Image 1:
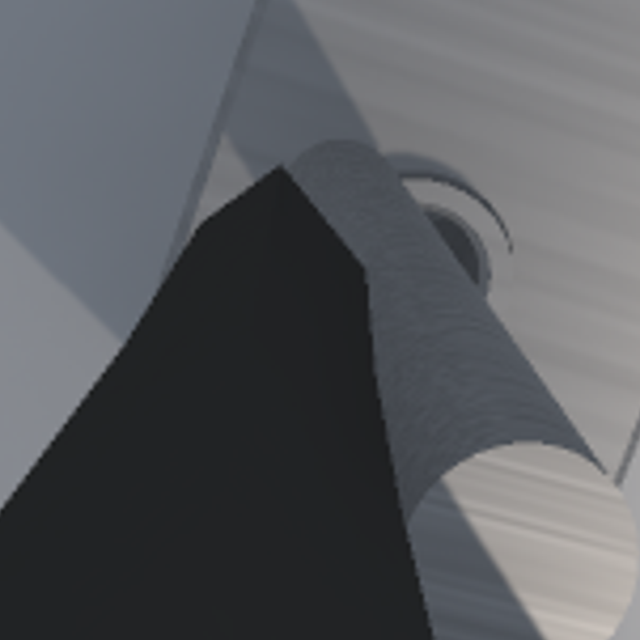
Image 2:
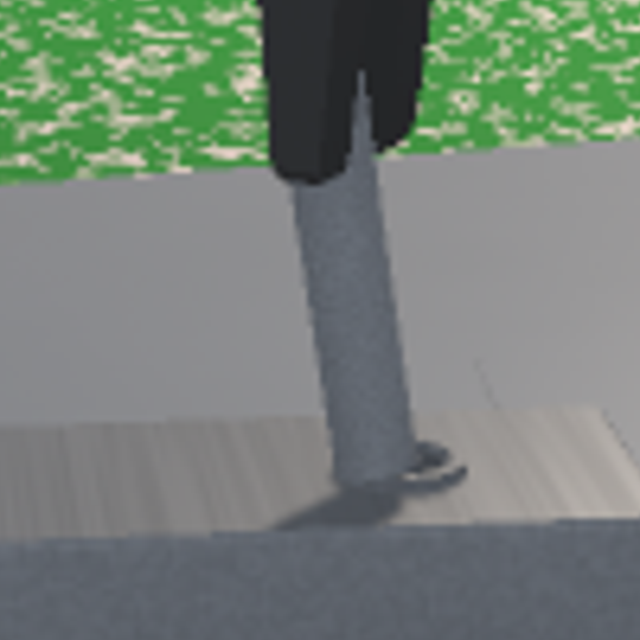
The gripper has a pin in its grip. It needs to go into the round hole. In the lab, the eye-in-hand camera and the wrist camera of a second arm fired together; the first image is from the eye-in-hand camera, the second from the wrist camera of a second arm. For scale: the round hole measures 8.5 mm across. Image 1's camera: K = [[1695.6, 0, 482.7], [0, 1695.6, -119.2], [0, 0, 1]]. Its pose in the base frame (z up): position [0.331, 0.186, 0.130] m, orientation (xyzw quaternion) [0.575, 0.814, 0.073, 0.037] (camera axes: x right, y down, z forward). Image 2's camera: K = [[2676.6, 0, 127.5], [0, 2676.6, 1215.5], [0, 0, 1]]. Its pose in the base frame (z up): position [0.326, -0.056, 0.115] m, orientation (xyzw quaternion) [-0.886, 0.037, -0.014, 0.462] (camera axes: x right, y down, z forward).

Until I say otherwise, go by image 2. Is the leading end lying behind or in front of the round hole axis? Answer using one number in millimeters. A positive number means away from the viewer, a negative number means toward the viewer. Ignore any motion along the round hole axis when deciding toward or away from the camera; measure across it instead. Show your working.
Image 2: leading end at (376, 469), round hole at (401, 456)
Image 1: leading end at (338, 202), round hole at (414, 275)
Let g be the gap along the axis, d the offset away from image 2's camera, and s the offset to the right in image 2
s ≈ -2.3 mm
In image 2 it looks -1.3 mm out along the axis: 0.95 g + 0.33 d = -1.3
In image 1 it looks -4.9 mm across the axis (right is positive): 0.89 d - 0.45 s = -4.9
Solving: g = 0.9 mm, d = -6.7 mm
=> -6.7

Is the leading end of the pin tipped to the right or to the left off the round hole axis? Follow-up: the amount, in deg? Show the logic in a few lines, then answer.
Leading end at (376, 469)
20 mm back along its center line: (344, 253)
If it were straight, that would be at (386, 254)
The difference has a component of 42.2 px to the left
At about 10.93 px/mm, that's 42.2 / 10.93 = 3.9 mm
Its tail end leans asin(3.9 / 20) = 11° that way, so its leading end points to the right
=> Right, 11 deg

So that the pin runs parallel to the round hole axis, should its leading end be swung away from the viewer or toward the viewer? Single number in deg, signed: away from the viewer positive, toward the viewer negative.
+5
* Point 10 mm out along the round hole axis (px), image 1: (411, 342)
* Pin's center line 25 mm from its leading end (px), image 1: (394, 314)
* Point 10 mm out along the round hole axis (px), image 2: (406, 353)
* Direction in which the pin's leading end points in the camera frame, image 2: [0.19, 0.86, 0.47]
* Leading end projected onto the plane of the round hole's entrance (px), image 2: (376, 479)
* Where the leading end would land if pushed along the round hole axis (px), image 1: (339, 196)

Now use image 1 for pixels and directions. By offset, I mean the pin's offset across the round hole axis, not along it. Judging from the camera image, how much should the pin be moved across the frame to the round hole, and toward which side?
5.2 mm toward the right

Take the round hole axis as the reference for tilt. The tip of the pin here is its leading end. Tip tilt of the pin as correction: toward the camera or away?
As correction, the tip should be tilted 8° toward the camera.

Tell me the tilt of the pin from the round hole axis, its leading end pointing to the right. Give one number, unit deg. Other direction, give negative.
-9

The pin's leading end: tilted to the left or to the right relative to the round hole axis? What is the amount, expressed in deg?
Left, 9 deg
